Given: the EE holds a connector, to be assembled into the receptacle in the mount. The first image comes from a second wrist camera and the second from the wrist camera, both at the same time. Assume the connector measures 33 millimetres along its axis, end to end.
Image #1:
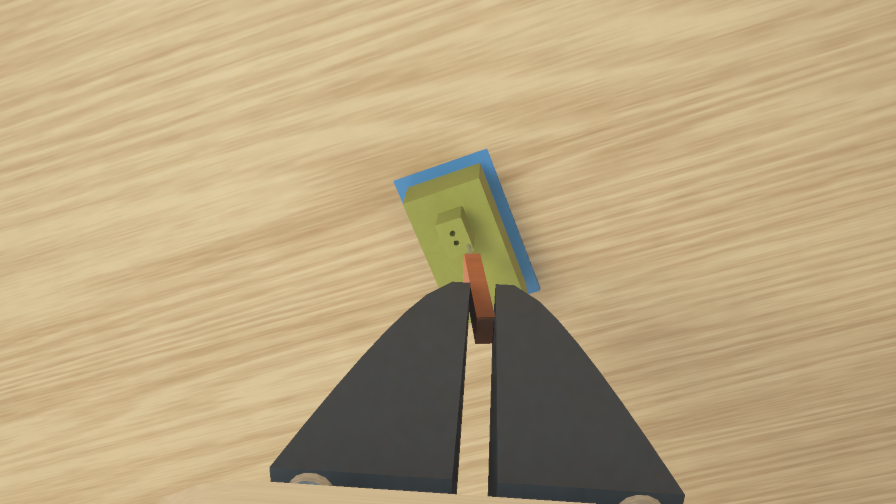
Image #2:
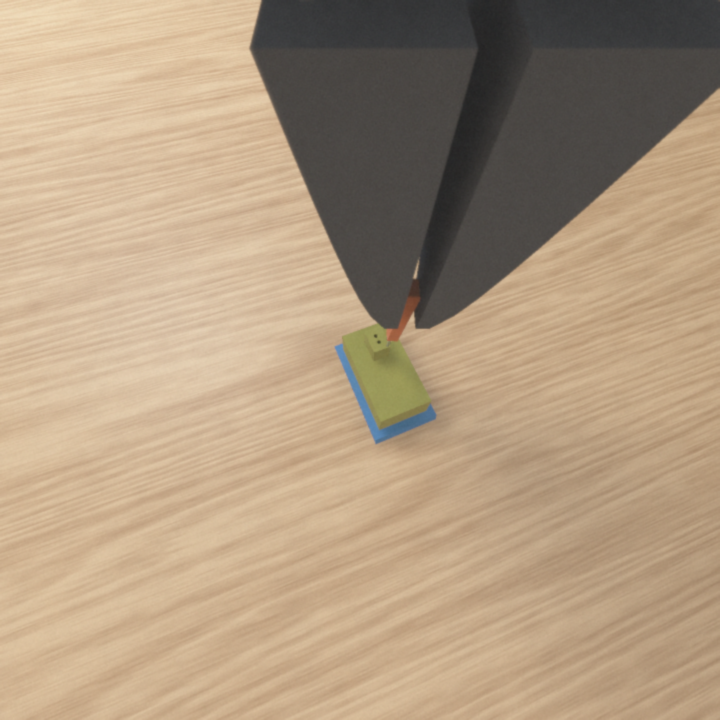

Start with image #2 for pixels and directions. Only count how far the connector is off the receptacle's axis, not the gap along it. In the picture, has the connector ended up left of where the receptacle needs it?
No
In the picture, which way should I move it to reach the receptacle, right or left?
left
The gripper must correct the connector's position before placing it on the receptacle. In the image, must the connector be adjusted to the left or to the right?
To the left
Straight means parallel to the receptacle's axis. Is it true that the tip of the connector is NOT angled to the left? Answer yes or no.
no
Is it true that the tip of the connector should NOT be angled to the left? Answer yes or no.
yes
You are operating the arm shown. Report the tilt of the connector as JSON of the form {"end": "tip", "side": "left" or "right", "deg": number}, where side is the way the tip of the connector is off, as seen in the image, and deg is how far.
{"end": "tip", "side": "left", "deg": 8}
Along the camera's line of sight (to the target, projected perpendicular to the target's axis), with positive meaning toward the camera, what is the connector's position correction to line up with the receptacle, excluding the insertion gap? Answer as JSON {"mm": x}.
{"mm": -2}
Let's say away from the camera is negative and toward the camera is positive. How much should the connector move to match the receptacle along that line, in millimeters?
-2 mm
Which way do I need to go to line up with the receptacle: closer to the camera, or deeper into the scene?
Deeper into the scene.
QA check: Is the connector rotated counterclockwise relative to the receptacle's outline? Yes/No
No
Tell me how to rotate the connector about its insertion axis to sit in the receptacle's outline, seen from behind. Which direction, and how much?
Counterclockwise, 23 degrees
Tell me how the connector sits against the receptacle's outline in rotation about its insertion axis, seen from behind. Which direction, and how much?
Clockwise, 23 degrees
